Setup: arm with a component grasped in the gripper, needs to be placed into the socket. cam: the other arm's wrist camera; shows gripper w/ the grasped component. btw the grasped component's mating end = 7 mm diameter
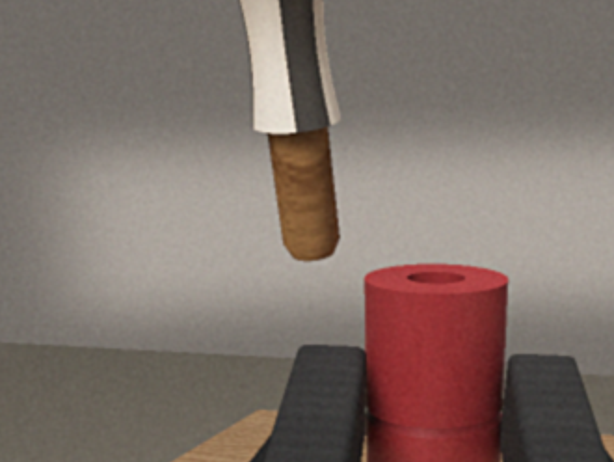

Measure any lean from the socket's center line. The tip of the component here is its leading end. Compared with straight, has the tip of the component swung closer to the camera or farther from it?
farther

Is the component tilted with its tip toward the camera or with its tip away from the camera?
It's tilted 10° with its tip away from the camera.

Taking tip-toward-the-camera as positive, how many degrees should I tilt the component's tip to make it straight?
10 degrees

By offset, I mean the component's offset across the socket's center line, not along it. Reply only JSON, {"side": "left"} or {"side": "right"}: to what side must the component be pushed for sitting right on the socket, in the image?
{"side": "right"}

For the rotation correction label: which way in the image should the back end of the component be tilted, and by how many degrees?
Right, 4°

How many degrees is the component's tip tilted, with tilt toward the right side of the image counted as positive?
4°
